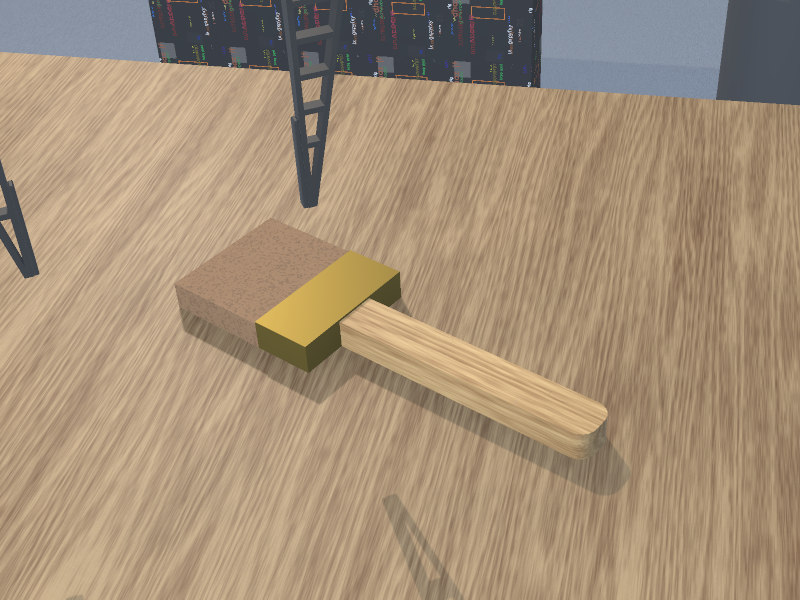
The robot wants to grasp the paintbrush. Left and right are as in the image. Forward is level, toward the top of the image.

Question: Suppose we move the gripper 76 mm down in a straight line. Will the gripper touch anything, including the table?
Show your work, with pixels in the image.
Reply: Path of the gripper's tip: (174, 237) to (206, 398)
Height above the table: 62 mm to -14 mm
After 49 mm, a finger hits the paintbrush at (319, 314).
Answer: Yes
